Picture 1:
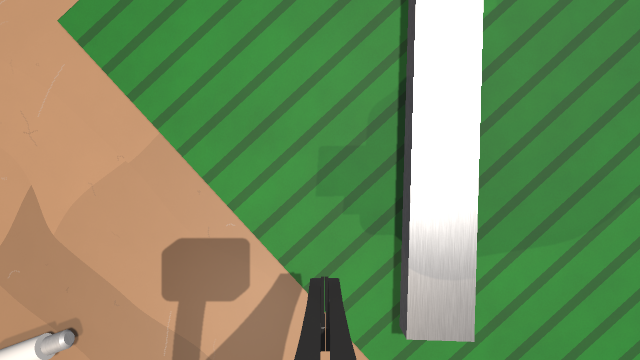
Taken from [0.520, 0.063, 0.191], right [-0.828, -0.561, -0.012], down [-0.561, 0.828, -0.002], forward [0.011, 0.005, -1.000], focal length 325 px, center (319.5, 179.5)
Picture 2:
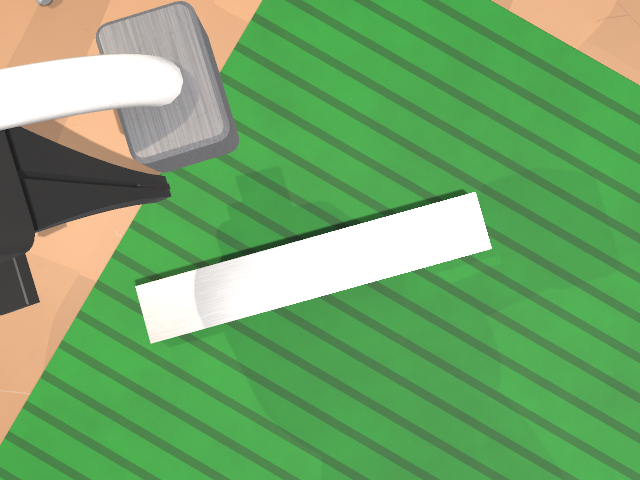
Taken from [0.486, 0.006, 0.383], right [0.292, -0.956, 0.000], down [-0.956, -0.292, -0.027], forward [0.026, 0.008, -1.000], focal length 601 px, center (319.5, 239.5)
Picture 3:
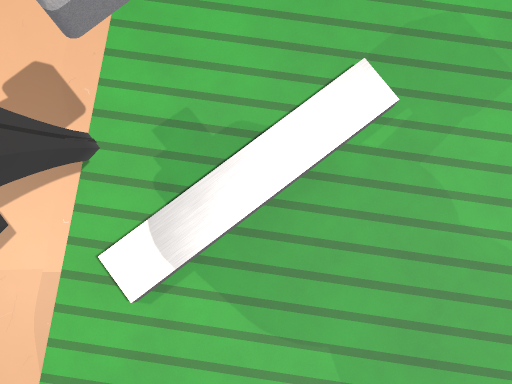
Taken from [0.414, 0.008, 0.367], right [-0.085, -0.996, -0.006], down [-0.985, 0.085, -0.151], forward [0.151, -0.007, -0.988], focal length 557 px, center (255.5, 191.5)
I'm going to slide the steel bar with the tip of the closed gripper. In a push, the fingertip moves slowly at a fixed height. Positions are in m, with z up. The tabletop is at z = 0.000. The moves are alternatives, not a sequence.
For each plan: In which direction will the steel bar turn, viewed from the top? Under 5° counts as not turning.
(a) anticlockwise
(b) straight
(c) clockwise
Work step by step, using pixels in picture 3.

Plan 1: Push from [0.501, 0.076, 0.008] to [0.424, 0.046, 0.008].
Center of mass: [251, 178]
Path: [146, 152] to [199, 266]
Looking along the push, its line passes 0.055 m right of the center of mass.
Pushing on the right turns it counterclockwise.
Answer: a

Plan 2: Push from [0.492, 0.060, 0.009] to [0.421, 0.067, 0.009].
Center of mass: [251, 178]
Path: [170, 164] to [167, 274]
Looking along the push, its line passes 0.053 m right of the center of mass.
Pushing on the right turns it counterclockwise.
Answer: a

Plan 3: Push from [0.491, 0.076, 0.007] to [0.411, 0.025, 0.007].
Center of mass: [251, 178]
Path: [146, 168] to [233, 283]
Looking along the push, its line passes 0.051 m right of the center of mass.
Pushing on the right turns it counterclockwise.
Answer: a
